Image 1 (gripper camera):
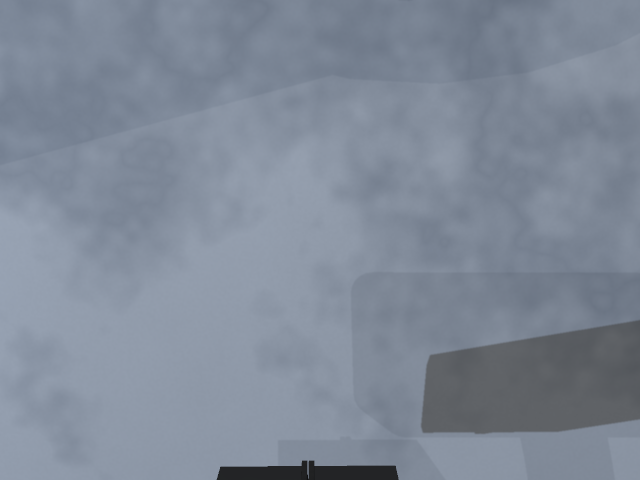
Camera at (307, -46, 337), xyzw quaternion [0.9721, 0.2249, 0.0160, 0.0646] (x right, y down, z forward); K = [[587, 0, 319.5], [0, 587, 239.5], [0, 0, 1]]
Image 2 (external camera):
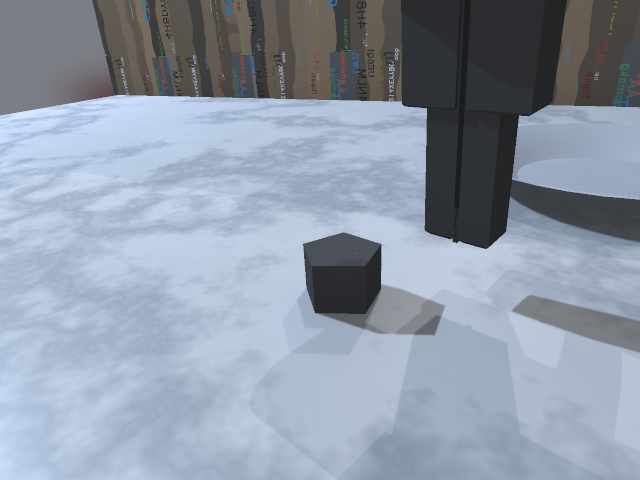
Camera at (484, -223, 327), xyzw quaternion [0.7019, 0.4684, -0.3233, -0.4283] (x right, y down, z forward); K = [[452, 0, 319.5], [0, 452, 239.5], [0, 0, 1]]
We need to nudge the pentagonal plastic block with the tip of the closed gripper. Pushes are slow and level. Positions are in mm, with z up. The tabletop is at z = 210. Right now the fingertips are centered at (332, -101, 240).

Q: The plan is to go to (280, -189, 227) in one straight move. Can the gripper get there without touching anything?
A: No.
